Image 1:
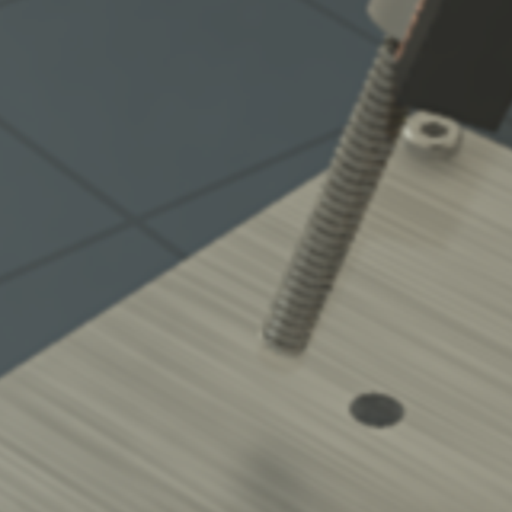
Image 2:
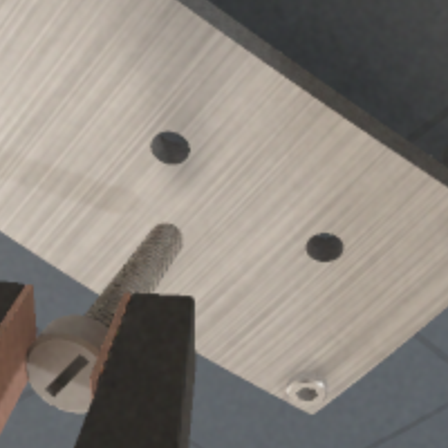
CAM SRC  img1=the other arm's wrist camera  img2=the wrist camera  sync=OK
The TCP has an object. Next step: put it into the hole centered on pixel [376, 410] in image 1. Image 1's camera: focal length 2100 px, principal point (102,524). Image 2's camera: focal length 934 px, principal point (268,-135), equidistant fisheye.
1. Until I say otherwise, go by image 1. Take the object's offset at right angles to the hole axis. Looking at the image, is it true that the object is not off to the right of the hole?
Yes
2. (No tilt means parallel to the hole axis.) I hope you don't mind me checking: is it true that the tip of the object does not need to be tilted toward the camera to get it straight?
Yes
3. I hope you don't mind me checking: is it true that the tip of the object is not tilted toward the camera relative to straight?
No
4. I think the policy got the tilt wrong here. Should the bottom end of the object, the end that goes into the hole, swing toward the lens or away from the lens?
away
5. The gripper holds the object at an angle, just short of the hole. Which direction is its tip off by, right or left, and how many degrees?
Left, 16 degrees
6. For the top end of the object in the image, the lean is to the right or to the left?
right
